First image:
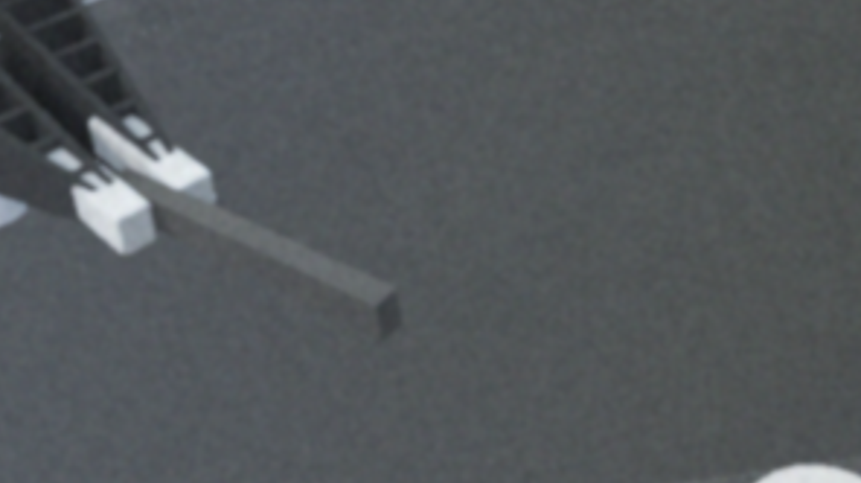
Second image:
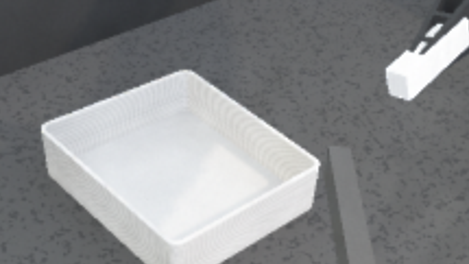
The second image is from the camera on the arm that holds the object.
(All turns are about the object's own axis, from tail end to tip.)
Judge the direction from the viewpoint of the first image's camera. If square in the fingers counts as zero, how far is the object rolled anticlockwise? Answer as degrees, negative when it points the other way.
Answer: 6
